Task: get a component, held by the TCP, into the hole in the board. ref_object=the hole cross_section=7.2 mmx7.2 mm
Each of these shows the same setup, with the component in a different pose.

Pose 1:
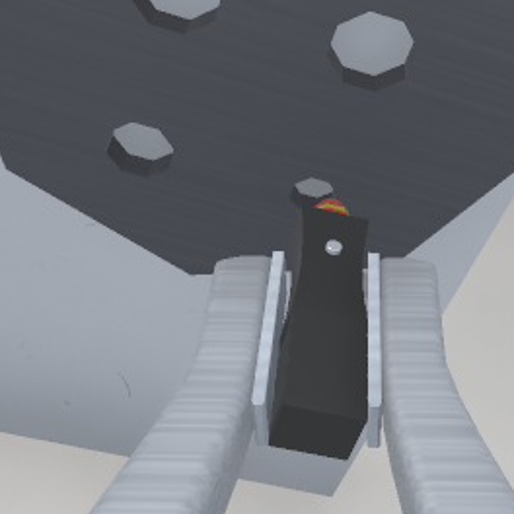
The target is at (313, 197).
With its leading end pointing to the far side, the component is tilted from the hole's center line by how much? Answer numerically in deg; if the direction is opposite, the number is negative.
2

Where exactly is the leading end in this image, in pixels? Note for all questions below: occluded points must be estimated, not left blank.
(330, 206)

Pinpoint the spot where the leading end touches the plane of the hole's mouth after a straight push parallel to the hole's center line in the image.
(331, 185)

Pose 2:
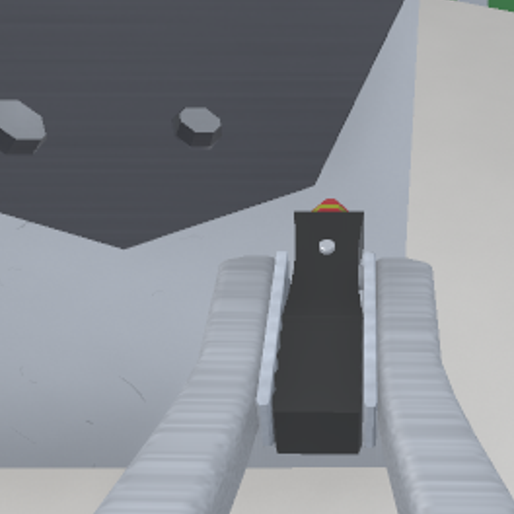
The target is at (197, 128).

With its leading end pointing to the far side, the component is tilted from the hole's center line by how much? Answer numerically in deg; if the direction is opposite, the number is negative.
-1

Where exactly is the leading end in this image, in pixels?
(330, 206)

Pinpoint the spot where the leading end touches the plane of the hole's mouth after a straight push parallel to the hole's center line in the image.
(331, 185)

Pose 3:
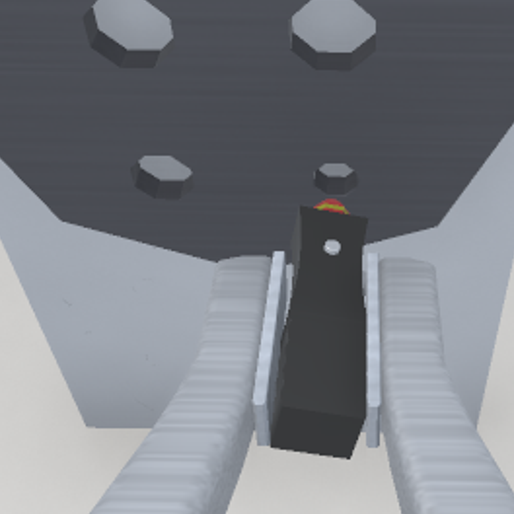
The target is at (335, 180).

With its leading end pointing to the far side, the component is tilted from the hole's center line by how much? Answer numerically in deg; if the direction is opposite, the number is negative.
8

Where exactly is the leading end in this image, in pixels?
(330, 206)

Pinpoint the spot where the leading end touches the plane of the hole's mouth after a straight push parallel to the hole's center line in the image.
(332, 173)

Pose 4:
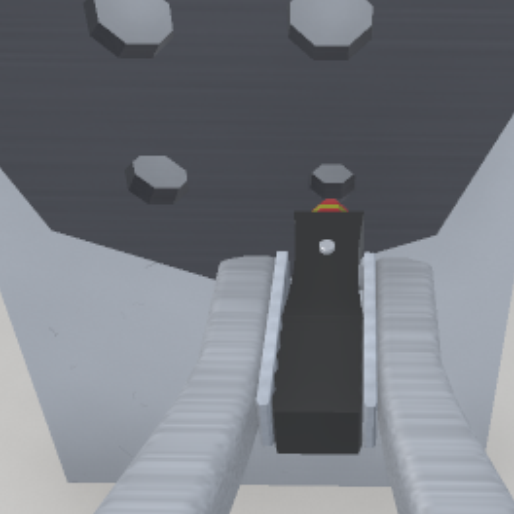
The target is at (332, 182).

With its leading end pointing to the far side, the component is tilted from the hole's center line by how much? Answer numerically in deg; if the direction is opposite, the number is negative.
0

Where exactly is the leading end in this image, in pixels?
(330, 206)

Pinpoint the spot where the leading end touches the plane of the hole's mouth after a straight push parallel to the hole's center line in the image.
(332, 182)

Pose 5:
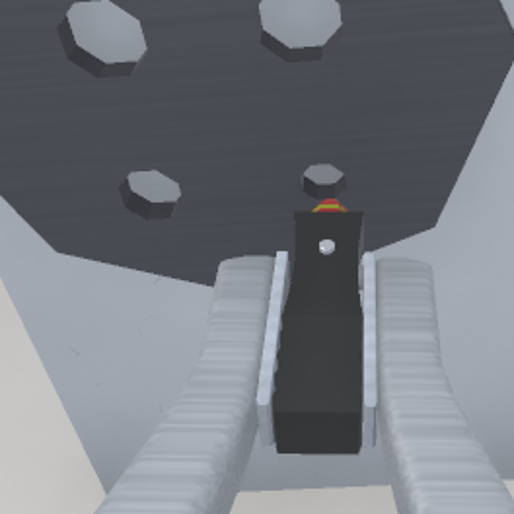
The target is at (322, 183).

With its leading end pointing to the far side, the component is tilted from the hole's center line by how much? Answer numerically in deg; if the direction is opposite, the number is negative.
0

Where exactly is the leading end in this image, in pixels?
(330, 206)

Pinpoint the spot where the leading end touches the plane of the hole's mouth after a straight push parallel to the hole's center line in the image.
(332, 183)

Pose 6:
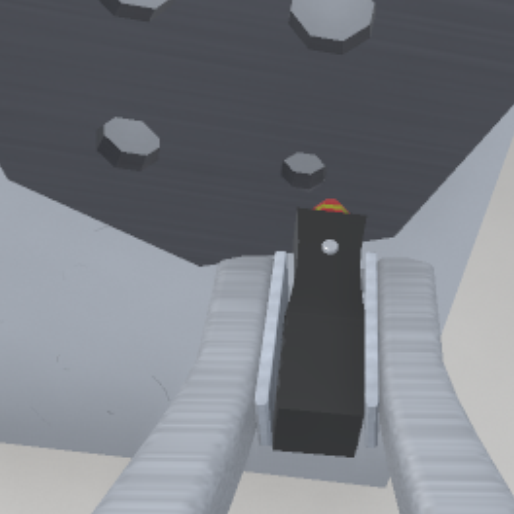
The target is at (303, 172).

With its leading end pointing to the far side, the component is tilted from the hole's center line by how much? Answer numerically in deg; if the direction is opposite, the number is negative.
0

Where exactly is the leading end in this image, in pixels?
(330, 206)

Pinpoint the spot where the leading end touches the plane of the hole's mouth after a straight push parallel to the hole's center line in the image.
(332, 174)

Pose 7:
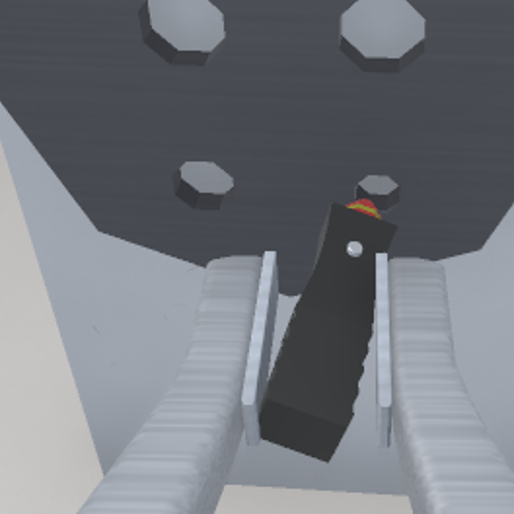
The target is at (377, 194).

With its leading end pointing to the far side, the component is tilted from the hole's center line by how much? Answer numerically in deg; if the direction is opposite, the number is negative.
-1

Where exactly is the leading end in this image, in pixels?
(365, 206)

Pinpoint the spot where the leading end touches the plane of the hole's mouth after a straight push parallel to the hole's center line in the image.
(366, 187)

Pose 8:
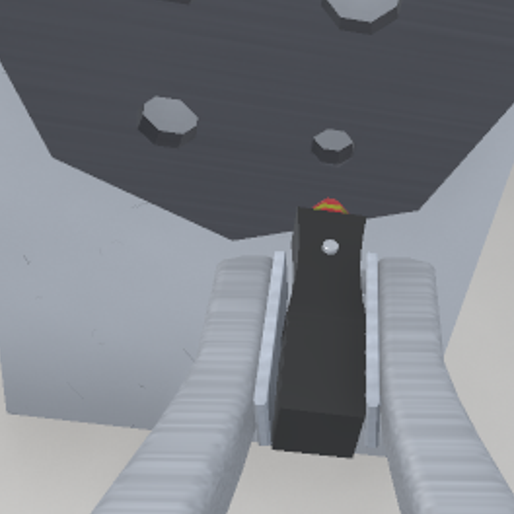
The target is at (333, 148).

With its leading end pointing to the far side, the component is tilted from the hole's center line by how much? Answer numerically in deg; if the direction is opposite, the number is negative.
0

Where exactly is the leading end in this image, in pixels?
(329, 205)

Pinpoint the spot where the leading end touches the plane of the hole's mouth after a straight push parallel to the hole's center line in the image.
(333, 146)
